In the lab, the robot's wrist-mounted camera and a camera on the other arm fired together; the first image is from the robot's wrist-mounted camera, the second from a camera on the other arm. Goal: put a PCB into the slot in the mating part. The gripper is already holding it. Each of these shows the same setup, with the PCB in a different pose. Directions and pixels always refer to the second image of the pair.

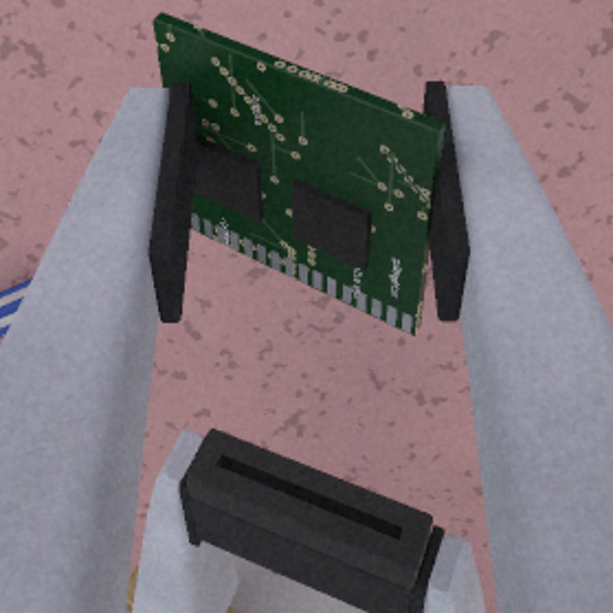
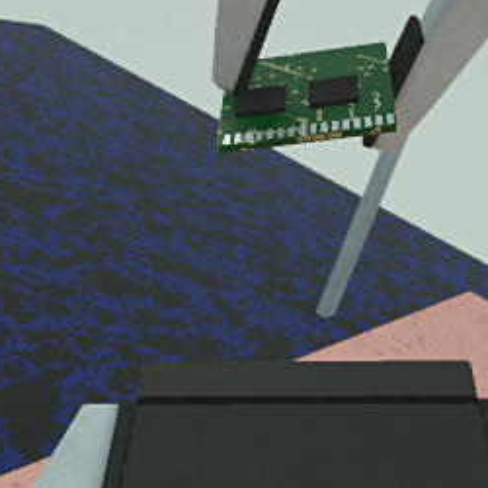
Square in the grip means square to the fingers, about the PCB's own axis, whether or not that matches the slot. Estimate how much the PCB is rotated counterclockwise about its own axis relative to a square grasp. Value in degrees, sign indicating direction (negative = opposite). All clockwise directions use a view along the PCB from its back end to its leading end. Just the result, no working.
-30
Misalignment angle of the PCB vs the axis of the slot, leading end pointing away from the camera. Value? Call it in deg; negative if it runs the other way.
1
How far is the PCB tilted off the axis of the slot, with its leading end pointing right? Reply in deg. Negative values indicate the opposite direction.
0
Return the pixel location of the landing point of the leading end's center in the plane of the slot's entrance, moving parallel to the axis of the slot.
(306, 376)
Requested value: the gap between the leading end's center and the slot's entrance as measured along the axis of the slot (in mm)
65.1 mm

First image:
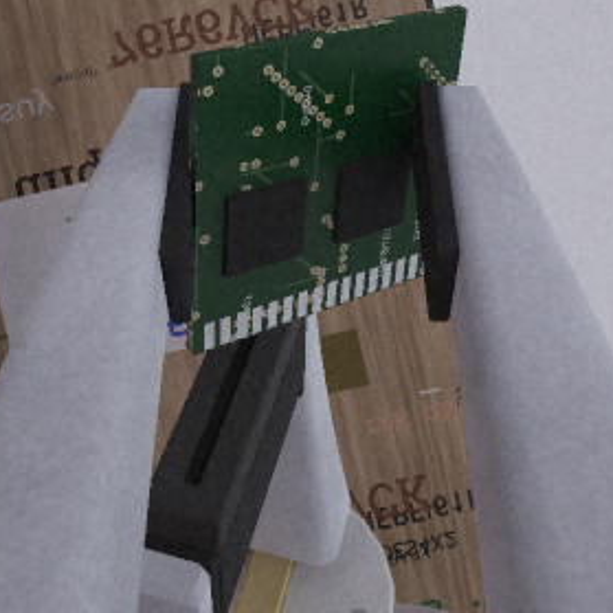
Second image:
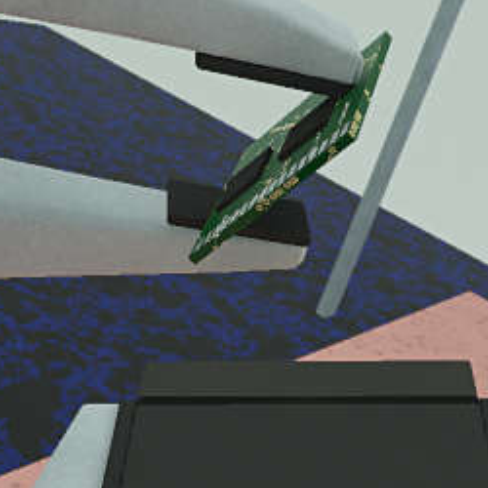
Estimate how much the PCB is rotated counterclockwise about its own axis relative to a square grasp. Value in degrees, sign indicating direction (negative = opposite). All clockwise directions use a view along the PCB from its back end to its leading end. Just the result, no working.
32
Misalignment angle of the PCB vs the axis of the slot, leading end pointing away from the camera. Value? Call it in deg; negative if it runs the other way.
0
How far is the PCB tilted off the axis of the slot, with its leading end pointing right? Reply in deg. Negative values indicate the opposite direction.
-12
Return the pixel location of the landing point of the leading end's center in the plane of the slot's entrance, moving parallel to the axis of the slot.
(259, 310)
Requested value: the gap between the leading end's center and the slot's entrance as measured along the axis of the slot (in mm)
24.8 mm

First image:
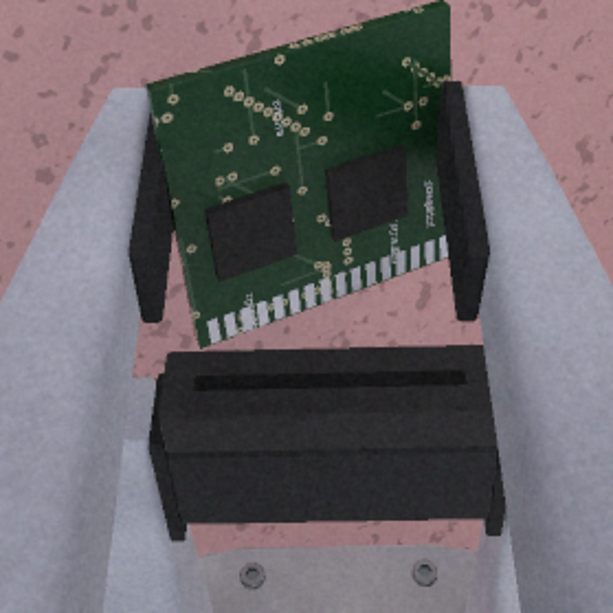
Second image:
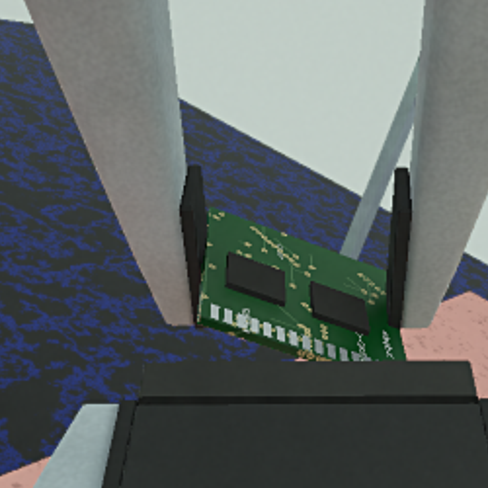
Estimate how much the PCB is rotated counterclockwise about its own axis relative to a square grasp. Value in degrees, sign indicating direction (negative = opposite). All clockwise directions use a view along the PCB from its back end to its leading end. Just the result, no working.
23
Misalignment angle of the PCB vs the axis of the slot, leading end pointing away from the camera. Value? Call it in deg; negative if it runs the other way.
-6
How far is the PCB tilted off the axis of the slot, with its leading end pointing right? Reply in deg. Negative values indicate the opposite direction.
3
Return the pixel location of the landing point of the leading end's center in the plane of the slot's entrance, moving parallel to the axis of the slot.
(308, 409)
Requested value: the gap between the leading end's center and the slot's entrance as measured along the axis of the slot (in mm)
11.1 mm
